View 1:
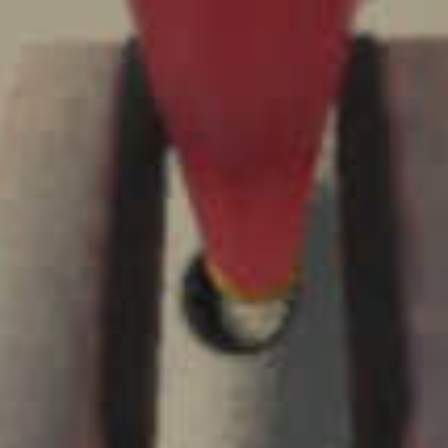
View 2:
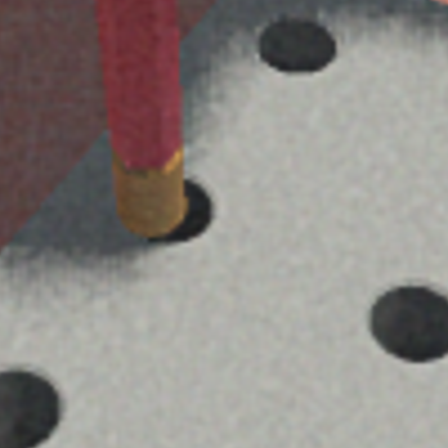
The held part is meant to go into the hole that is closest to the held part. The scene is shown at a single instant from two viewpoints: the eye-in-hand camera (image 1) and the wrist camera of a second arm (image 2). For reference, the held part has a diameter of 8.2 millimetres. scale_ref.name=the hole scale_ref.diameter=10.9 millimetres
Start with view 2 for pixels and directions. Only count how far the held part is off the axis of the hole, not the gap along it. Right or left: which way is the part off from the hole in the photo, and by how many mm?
Left, 2.2 mm
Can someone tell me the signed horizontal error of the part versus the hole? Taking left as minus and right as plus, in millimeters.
-2.2 mm
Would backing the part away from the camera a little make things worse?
No
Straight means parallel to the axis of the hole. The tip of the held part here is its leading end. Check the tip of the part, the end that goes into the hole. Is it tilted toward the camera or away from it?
Away from it
